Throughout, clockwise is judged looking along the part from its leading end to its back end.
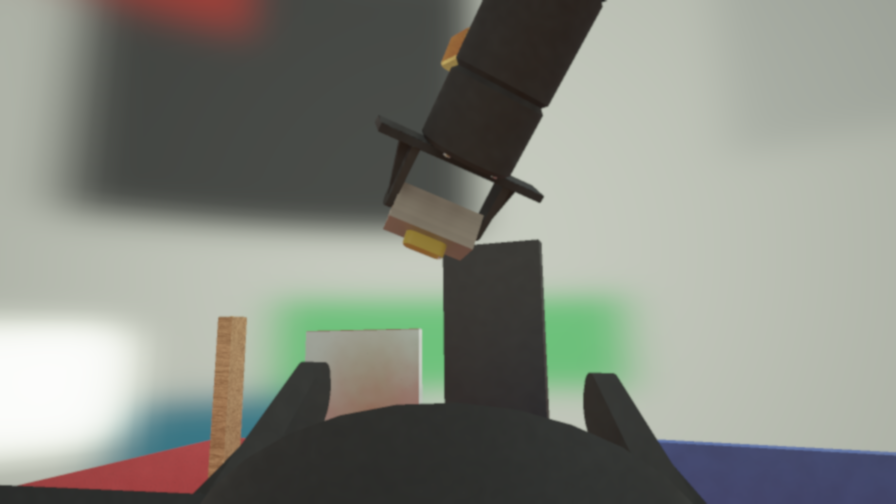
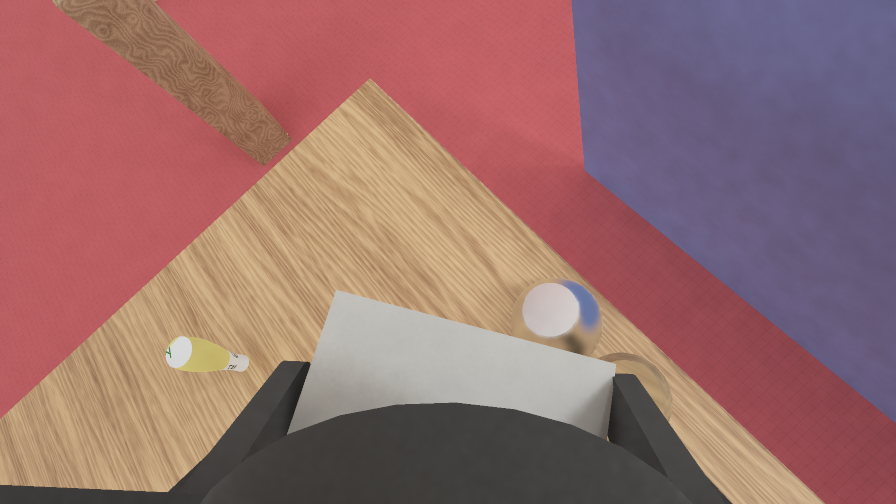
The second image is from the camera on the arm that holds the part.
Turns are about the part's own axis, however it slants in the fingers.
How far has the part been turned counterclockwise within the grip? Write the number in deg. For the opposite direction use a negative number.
12
